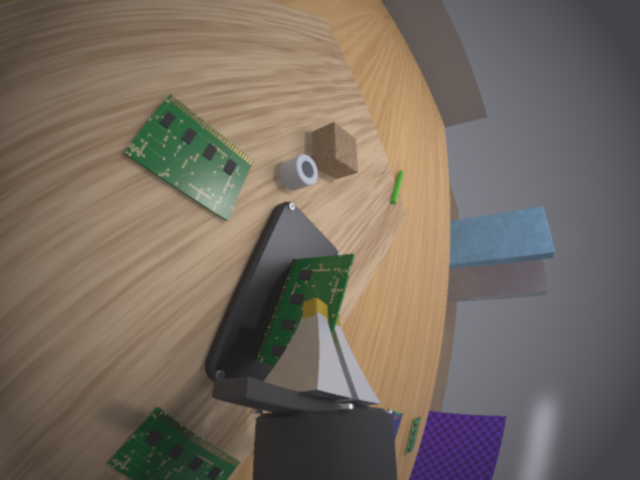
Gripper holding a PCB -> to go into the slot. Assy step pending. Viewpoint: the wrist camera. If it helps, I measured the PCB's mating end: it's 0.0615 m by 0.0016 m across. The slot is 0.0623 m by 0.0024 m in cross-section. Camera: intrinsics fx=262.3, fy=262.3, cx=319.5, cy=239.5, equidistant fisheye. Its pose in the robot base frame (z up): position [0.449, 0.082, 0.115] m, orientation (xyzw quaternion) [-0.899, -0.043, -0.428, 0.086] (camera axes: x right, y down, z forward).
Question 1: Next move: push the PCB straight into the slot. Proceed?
Yes. It's lined up and straight, so guide it straight in.
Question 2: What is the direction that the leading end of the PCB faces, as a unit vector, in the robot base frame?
[-0.01, 0.00, -1.00]
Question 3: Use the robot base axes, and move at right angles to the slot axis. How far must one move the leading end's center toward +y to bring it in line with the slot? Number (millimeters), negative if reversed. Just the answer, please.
0.3
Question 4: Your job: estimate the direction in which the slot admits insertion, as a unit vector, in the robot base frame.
[0.00, 0.00, -1.00]
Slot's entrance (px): (275, 307)
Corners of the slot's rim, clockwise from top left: (293, 258), (295, 260), (257, 361), (254, 359)
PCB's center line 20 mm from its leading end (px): (303, 310)
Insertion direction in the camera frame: [-0.78, 0.12, 0.62]
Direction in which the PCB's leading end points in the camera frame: [-0.78, 0.11, 0.62]
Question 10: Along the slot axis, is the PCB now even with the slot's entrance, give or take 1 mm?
Yes
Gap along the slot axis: 0.2 mm
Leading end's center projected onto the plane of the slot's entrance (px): (275, 307)
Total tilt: 0 deg
